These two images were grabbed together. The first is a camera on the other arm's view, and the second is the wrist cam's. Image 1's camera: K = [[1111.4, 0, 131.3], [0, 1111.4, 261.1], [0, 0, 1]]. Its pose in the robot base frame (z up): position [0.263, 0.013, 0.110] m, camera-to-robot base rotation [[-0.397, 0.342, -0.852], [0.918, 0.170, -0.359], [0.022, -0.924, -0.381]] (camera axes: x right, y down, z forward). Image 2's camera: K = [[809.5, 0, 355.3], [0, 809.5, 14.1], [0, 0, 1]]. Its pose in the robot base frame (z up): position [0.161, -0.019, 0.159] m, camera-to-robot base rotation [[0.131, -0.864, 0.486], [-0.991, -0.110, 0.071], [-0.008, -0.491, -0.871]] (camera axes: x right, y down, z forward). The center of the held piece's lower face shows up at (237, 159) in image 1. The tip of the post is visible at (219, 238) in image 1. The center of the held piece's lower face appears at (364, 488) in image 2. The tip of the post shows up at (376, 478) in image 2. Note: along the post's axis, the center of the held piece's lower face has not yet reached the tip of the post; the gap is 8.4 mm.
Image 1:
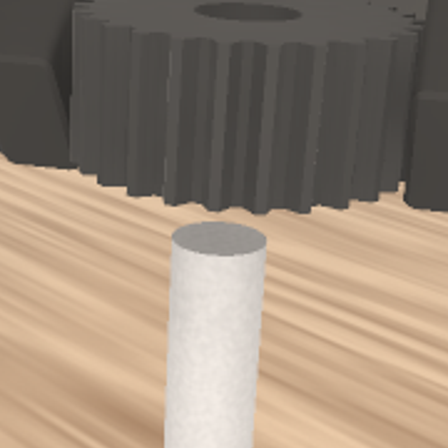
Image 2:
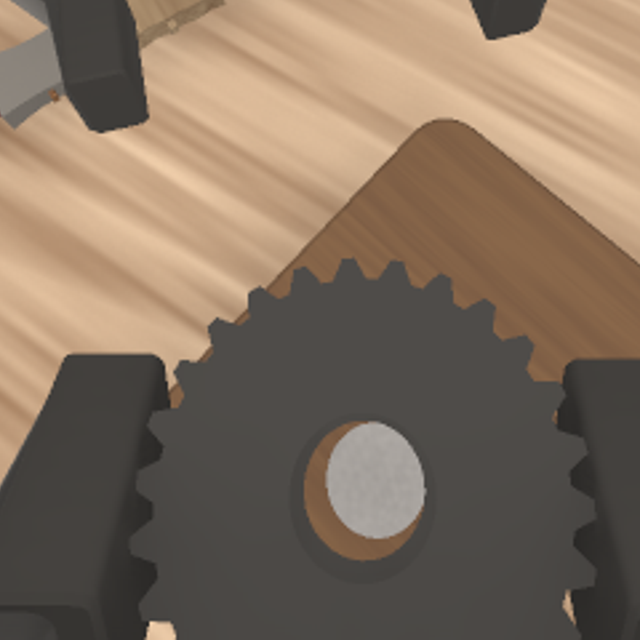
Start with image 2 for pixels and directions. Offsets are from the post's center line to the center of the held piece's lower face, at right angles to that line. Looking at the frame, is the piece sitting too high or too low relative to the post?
Too low
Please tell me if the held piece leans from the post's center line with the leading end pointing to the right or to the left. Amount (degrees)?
right, 1 degree
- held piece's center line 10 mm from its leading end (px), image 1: (244, 60)
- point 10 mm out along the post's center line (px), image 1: (224, 144)
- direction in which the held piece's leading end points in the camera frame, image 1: [-0.03, 0.93, 0.37]
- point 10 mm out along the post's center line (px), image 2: (378, 479)
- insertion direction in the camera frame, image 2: [0.01, 0.49, 0.87]
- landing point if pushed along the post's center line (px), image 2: (364, 486)
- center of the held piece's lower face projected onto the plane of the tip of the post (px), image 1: (232, 237)
